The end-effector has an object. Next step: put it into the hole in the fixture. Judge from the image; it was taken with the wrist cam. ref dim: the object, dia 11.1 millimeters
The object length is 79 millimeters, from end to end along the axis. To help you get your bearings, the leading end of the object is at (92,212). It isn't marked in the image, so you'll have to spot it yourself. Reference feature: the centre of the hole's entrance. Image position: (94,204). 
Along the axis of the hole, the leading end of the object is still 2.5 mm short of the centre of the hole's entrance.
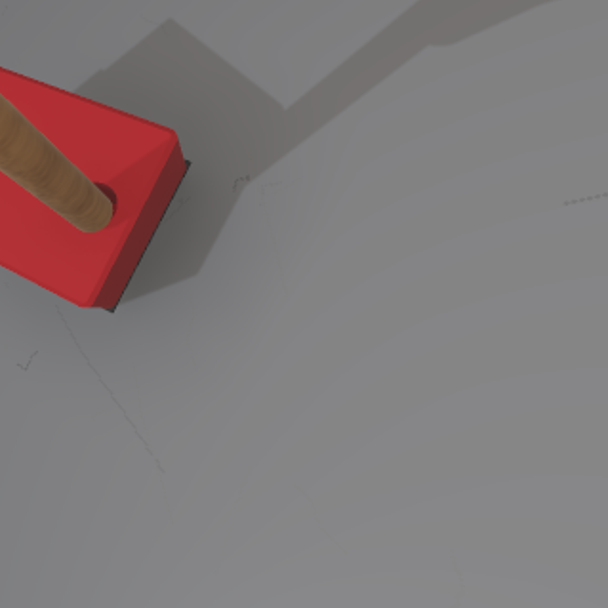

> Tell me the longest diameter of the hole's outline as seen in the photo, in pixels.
46
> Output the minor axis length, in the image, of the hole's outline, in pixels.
43
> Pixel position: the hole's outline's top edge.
(94,182)
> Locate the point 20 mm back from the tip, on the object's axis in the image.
(63,188)
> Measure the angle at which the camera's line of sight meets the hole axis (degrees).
15
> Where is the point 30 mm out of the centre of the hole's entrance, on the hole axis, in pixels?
(67,183)
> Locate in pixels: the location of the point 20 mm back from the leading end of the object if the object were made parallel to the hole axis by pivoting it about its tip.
(74,200)
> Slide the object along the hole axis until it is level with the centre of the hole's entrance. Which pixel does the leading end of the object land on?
(94,213)
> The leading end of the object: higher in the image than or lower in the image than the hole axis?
lower
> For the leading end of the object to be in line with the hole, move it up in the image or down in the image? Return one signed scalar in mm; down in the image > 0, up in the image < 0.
-2.5
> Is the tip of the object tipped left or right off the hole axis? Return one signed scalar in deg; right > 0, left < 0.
8
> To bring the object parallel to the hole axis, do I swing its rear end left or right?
right
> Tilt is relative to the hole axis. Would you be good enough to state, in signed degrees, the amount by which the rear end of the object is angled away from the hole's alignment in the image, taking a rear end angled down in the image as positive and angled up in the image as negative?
-9°
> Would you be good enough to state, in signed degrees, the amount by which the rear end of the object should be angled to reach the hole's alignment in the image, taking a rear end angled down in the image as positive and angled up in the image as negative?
+9°
